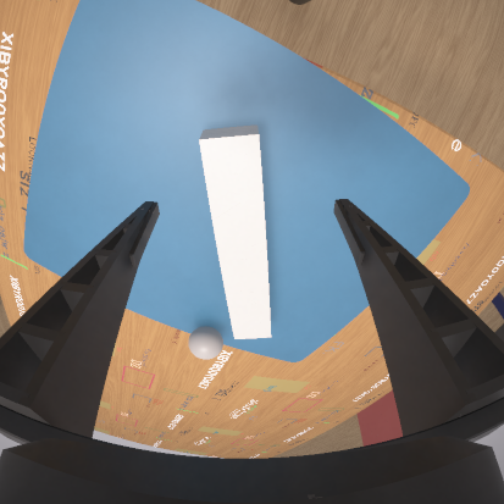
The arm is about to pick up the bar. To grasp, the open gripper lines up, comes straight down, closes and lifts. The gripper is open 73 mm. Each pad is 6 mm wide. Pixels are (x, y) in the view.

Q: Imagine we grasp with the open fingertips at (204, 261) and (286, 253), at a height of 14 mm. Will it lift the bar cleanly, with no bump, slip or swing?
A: Yes
